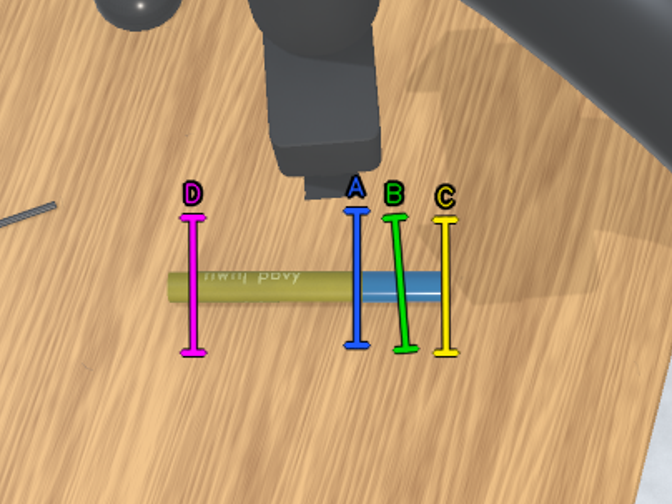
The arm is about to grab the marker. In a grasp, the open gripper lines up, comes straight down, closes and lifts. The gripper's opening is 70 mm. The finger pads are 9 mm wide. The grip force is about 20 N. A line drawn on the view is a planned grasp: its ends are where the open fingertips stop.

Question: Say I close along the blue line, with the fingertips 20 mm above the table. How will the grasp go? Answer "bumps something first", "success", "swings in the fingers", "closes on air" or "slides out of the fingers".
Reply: closes on air
